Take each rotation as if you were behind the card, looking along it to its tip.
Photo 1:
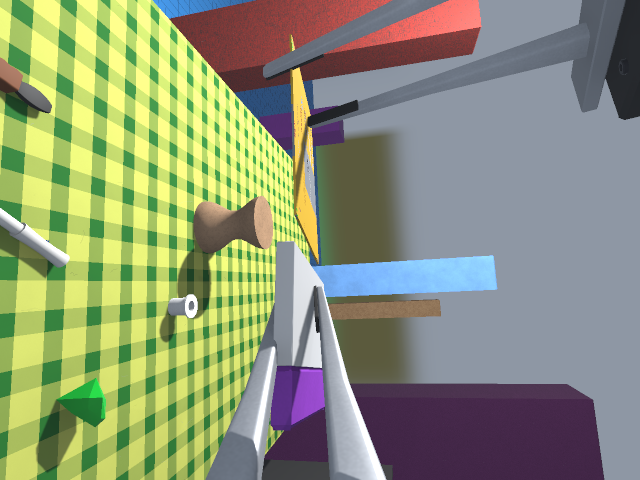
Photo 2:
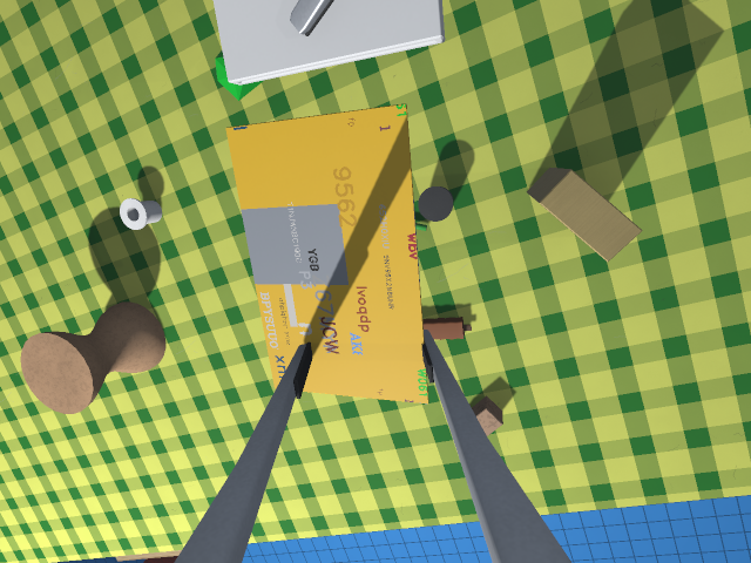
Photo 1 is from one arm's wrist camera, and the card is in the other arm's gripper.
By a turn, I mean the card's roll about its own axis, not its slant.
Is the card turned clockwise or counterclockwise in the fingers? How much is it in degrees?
counterclockwise, 20.1°

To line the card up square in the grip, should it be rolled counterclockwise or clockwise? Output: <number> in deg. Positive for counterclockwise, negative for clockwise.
-20.1

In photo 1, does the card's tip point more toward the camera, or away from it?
toward
